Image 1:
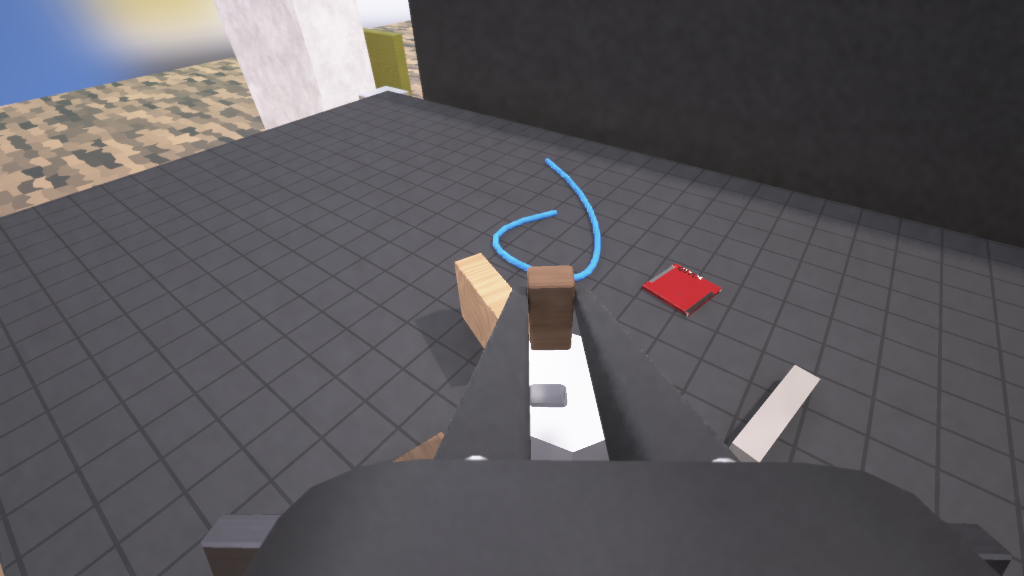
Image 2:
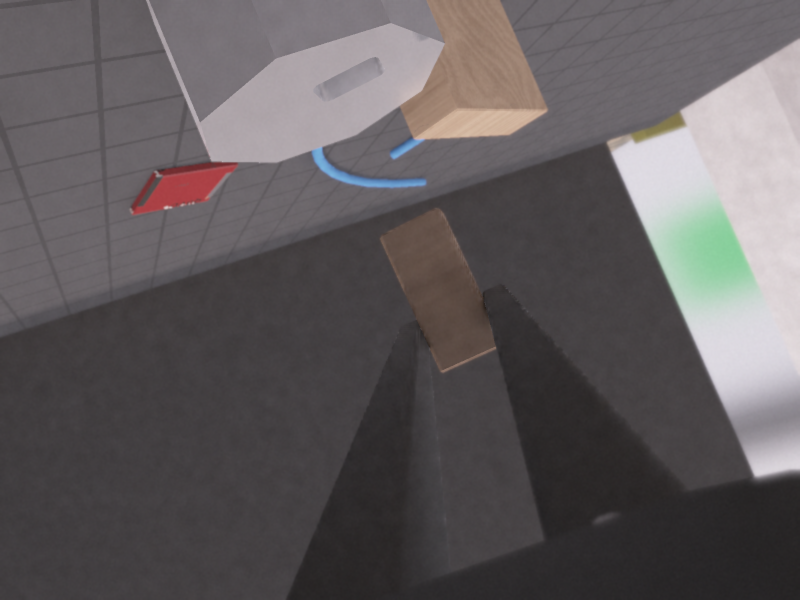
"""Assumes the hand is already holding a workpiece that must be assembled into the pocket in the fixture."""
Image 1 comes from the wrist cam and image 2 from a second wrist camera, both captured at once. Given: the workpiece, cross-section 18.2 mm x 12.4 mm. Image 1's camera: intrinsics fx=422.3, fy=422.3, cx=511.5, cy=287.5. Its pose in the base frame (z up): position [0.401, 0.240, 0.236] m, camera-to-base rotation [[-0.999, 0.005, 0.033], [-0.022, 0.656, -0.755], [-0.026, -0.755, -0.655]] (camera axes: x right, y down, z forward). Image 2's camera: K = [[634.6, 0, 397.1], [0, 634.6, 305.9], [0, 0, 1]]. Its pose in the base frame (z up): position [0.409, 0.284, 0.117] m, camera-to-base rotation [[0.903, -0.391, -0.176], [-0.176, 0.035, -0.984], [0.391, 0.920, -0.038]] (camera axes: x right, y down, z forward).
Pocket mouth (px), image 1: (547, 395)
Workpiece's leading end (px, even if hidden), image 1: (550, 340)
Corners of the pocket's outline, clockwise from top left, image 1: (528, 384), (565, 384), (568, 407), (528, 407)
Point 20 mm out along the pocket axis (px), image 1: (548, 371)
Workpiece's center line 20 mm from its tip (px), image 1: (550, 310)
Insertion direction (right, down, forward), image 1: [0.03, 0.76, 0.66]
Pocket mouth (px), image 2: (349, 80)
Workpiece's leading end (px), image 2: (411, 224)
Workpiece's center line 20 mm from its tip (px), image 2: (441, 289)
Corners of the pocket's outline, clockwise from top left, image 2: (310, 88), (376, 54), (386, 72), (325, 103)
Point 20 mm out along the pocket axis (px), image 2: (377, 144)
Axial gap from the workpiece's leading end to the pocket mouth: 44.7 mm
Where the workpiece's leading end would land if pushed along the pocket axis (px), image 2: (349, 78)
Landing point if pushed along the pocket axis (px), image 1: (547, 397)
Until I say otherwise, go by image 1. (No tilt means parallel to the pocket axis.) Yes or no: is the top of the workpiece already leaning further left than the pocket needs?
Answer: yes
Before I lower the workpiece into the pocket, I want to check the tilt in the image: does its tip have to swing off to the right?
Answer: No
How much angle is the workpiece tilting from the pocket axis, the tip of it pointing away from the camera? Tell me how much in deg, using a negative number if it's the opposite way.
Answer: 4
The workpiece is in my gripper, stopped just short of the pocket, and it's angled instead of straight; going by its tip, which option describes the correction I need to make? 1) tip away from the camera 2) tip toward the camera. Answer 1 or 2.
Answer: 2
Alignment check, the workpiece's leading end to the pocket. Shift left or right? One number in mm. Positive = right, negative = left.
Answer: 0.1
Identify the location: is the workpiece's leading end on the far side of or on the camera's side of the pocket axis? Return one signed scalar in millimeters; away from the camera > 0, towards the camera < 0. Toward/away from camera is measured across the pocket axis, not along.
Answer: -1.2
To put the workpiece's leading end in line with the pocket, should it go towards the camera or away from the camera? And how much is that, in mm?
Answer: 1.2 mm away
